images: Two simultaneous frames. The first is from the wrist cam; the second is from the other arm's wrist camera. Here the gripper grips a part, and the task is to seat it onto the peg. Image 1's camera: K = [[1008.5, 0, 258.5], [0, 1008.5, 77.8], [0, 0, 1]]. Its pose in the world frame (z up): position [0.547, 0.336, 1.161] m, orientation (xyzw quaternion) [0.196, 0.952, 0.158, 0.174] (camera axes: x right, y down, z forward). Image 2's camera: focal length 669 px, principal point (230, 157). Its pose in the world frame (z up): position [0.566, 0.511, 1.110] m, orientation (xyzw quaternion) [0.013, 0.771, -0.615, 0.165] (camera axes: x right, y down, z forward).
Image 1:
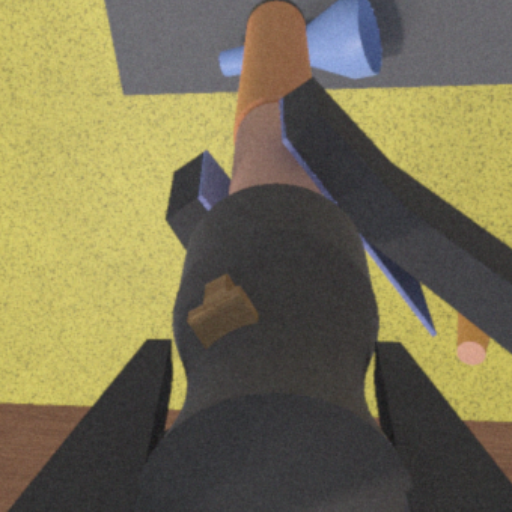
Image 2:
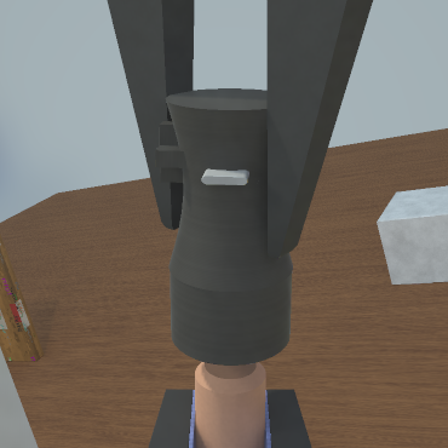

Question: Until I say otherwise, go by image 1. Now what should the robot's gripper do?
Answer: It's lined up and straight, so guide it straight on.
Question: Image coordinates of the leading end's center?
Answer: (275, 267)
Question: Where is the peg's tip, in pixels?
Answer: (275, 245)
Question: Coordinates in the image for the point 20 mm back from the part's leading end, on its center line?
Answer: (275, 346)
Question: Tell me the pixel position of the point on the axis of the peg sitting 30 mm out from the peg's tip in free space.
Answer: (275, 360)
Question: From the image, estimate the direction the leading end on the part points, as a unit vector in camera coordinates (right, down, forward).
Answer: [0.02, -0.27, 0.96]
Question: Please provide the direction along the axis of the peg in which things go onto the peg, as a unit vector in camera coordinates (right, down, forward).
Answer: [0.02, -0.27, 0.96]
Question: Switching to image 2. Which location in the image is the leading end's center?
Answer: (230, 333)
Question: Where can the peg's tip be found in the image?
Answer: (230, 364)
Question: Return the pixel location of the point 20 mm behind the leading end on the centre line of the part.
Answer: (231, 241)
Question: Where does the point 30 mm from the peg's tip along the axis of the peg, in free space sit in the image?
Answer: (231, 227)
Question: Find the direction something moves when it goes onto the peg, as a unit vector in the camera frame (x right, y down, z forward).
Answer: [0.00, 0.97, 0.25]
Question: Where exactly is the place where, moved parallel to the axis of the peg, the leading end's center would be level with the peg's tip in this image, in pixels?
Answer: (230, 364)
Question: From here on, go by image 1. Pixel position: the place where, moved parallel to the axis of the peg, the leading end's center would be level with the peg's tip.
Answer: (275, 245)
